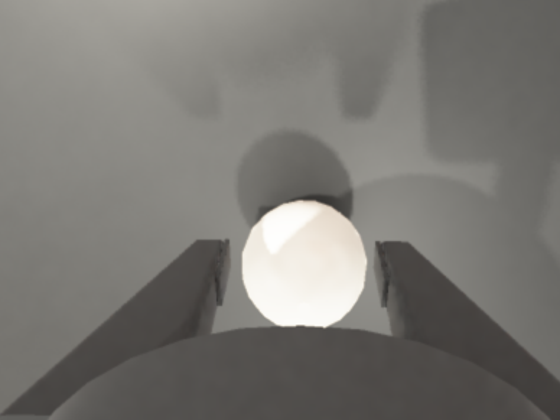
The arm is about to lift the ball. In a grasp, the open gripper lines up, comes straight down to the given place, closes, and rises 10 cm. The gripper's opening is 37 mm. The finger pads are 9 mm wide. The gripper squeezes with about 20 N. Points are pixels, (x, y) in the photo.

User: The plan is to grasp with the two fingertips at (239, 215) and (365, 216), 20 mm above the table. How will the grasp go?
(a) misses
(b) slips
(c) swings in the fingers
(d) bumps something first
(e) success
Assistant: b
